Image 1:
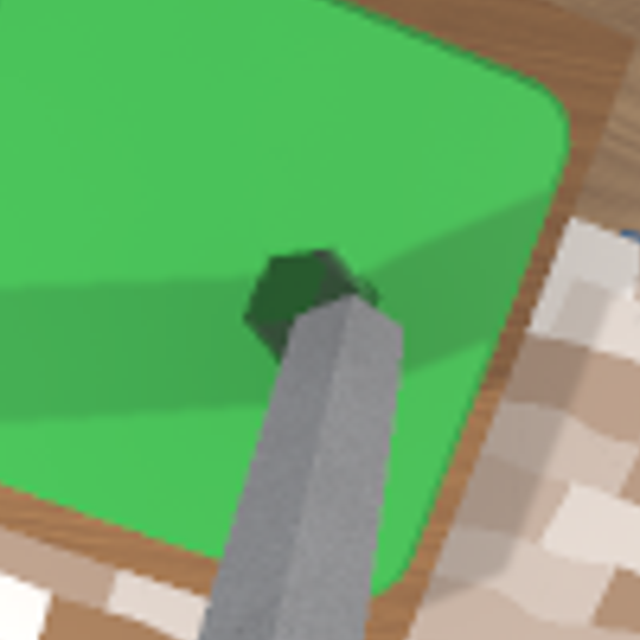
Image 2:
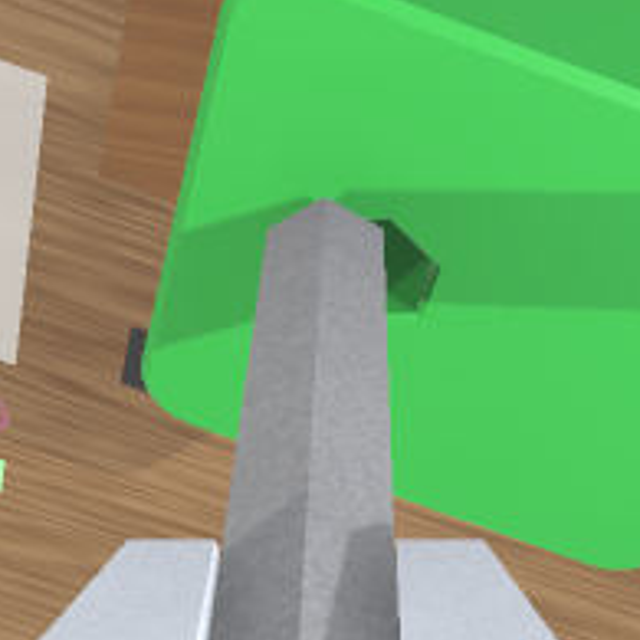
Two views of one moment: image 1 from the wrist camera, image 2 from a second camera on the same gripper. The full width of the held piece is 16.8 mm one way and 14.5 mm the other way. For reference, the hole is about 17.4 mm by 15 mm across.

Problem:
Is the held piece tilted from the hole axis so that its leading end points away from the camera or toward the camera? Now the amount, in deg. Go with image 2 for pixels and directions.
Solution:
away, 21 deg

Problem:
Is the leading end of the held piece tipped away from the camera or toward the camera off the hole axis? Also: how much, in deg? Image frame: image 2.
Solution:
away, 21 deg

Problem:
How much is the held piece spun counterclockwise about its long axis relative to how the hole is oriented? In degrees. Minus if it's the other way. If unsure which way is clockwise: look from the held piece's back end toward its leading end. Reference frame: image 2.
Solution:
17

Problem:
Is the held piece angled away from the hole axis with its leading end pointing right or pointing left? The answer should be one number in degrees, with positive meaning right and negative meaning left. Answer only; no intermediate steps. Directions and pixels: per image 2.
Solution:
-6

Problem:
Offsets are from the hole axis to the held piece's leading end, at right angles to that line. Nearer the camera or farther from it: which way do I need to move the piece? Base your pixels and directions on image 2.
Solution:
Farther from it.

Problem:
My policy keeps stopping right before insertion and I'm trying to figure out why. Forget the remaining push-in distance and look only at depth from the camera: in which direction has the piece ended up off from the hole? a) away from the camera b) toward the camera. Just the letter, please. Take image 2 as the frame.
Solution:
b
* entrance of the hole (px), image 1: (312, 307)
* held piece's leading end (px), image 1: (347, 351)
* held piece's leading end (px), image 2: (325, 261)
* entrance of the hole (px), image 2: (370, 273)
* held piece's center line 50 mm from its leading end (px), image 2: (316, 439)
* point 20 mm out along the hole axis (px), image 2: (335, 377)
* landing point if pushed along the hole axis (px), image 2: (334, 237)
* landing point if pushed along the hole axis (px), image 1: (342, 346)

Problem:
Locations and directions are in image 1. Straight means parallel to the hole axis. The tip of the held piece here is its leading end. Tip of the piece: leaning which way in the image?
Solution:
Right

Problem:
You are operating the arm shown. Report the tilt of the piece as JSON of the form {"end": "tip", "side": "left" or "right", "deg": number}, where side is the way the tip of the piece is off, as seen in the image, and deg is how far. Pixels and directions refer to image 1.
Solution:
{"end": "tip", "side": "right", "deg": 14}
